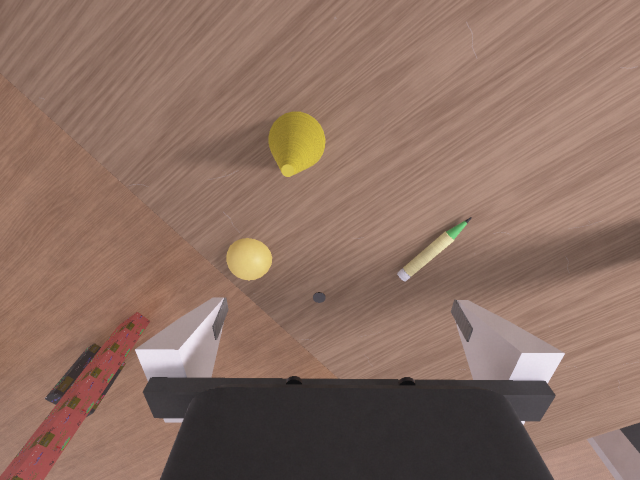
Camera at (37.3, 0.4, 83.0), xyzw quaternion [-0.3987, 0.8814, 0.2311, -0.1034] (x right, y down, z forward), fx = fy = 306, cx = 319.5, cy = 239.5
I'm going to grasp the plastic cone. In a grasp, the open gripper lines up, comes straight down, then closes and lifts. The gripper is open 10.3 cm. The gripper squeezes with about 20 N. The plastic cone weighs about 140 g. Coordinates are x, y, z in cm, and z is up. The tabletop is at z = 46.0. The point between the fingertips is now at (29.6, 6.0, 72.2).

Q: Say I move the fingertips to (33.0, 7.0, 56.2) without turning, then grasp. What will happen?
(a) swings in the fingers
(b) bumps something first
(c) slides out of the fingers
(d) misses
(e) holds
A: e
